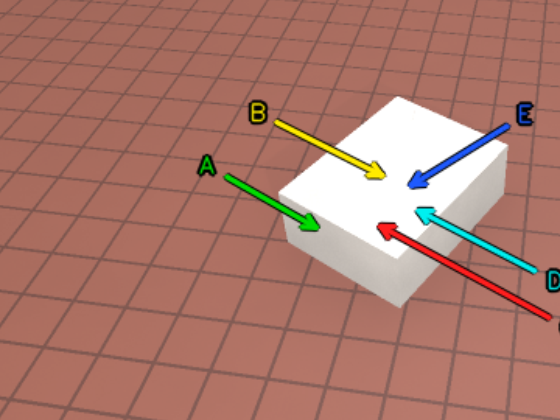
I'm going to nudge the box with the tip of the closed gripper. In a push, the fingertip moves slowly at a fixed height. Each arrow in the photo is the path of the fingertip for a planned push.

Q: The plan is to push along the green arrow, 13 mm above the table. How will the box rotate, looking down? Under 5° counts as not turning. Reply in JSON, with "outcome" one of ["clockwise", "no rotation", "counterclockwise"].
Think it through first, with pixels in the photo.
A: The push goes from (227, 176) to (316, 227).
In the photo, it goes mostly right.
The center of mass is at (398, 193).
The push's line passes below the center of mass.
Pushing right, below the center of mass, turns it counterclockwise.
Answer: {"outcome": "counterclockwise"}
